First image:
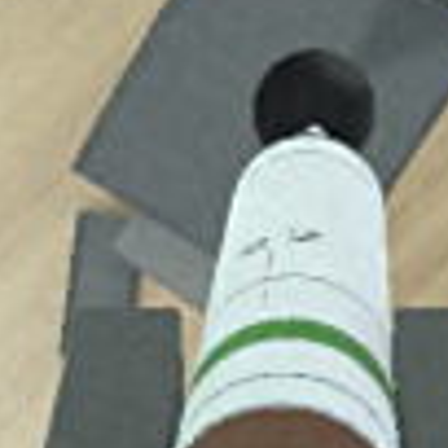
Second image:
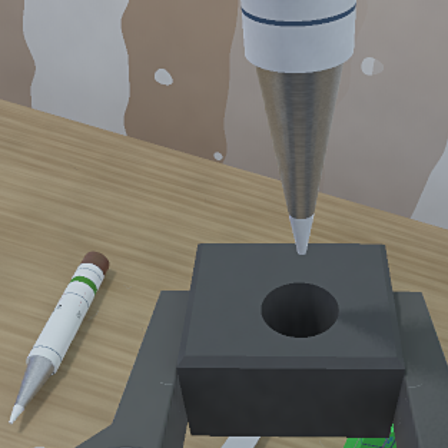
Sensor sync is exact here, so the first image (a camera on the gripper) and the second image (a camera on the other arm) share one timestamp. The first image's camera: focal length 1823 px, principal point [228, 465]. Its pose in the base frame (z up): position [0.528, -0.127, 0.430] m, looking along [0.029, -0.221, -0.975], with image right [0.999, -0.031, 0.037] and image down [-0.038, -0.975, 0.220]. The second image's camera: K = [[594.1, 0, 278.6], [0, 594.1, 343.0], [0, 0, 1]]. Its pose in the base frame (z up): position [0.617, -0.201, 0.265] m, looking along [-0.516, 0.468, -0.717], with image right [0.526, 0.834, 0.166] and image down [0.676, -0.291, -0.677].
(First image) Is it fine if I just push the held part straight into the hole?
Yes. It's lined up and straight, so slide it straight in.
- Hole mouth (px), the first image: [313, 111]
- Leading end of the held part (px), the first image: [314, 133]
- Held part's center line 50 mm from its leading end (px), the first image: [305, 242]
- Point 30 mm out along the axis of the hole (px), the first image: [317, 160]
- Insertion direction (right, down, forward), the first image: [0.03, -0.38, 0.93]
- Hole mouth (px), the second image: [299, 309]
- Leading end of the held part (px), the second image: [301, 252]
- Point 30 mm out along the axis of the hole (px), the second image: [302, 189]
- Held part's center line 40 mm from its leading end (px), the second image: [298, 37]
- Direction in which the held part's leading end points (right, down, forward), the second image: [0.04, 0.68, 0.73]
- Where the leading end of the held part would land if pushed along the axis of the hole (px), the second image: [300, 308]
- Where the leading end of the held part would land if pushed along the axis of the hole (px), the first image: [313, 109]
